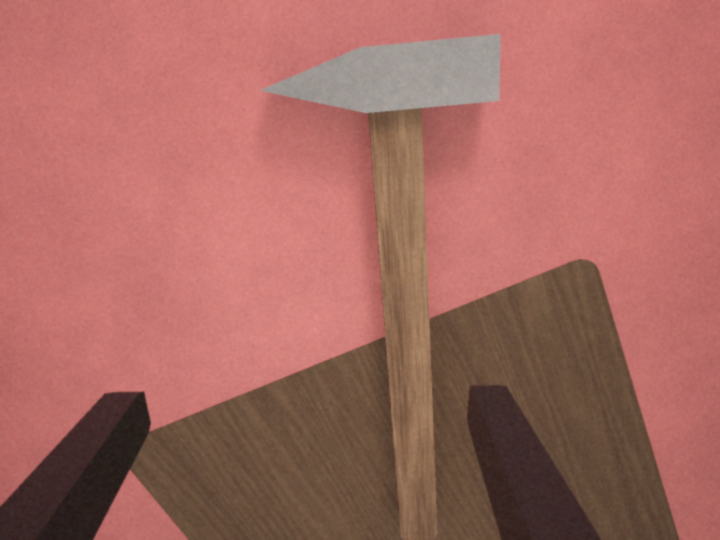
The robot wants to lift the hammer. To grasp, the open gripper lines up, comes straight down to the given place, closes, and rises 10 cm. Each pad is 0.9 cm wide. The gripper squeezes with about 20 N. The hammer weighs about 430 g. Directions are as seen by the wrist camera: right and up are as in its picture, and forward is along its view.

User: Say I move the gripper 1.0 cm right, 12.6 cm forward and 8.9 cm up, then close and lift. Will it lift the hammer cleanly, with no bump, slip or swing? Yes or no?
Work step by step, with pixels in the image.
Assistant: Open fingertips: [292, 127] and [429, 125]
Their height above the table: 1.0 cm
Way in: clear.
The fingers overlap it by 0.9 cm from their tips.
Width at the pads: 2.2 cm
Once gripped, the pads press on it head-on.
Weight: about 430 g
Center of mass: [401, 126], 0.2 cm horizontally from the middle of where it's gripped
The pads can hold that.
Answer: Yes
